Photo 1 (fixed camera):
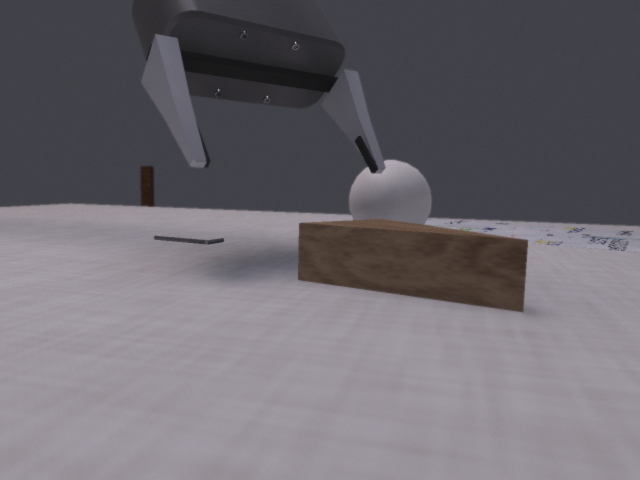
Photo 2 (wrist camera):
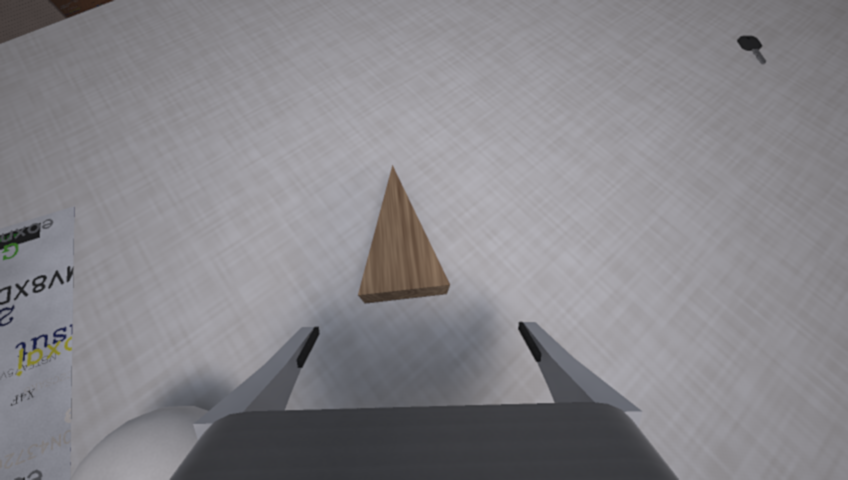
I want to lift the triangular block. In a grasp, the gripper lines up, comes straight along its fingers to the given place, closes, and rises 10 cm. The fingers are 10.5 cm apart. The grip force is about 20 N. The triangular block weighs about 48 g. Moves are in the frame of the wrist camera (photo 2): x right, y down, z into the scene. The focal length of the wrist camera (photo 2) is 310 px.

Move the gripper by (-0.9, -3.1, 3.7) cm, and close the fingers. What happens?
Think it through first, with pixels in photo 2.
Open fingertips: (324, 264) and (486, 261)
Their height above the table: 3.1 cm
Way in: clear.
Between the pads: nothing. They close 0.3 cm short of it.
Answer: The fingers miss it, and close on air.

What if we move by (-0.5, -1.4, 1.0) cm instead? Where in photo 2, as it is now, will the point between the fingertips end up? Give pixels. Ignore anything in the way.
(410, 297)

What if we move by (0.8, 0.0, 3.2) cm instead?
(433, 313)

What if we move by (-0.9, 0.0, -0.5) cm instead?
(400, 330)

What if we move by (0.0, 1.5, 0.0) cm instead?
(419, 355)

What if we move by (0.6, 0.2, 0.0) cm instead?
(430, 331)
